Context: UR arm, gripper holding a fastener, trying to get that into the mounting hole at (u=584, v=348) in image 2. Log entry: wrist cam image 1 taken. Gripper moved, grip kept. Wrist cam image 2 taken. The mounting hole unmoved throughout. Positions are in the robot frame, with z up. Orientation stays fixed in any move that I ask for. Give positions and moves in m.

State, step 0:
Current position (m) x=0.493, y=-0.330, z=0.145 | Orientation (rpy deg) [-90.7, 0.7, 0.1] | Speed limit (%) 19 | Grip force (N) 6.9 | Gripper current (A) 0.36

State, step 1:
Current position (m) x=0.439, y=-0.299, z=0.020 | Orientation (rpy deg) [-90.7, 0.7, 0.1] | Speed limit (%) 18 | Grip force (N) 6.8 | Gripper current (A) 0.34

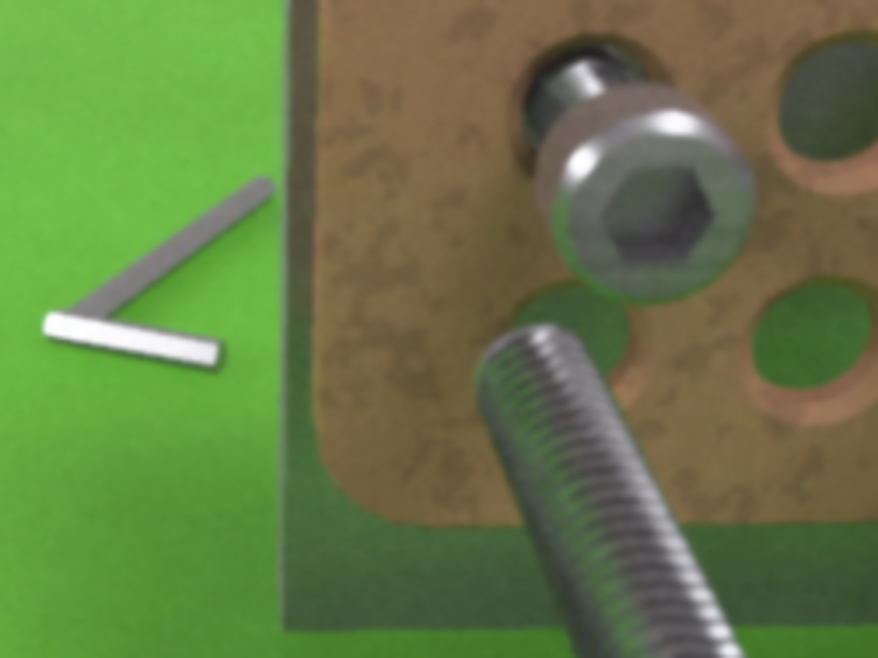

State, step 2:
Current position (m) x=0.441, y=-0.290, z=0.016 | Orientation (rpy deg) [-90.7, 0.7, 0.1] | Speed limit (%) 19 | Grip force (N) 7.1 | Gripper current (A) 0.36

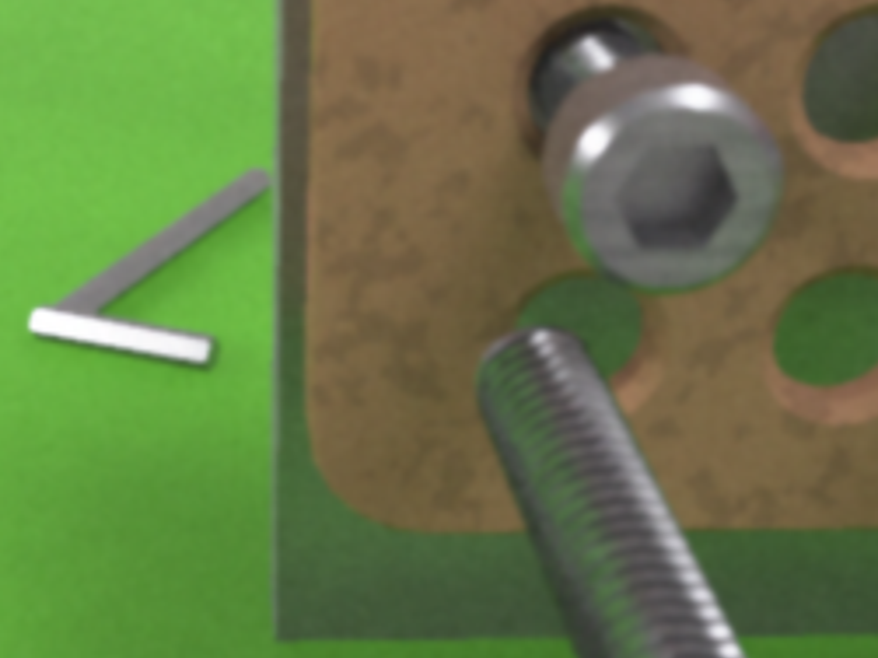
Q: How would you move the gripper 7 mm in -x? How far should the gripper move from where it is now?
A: x=-0.007, y=0.000, z=0.000
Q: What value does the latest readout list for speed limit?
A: 19%
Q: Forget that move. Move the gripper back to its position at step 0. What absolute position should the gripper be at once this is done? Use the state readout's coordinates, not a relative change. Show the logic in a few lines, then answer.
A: Now at x=0.441, y=-0.290, z=0.016
Move by x=0.052, y=-0.040, z=0.129
x: 0.441 + 0.052 = 0.493
y: -0.290 - 0.040 = -0.330
z: 0.016 + 0.129 = 0.145
Final answer: x=0.493, y=-0.330, z=0.145
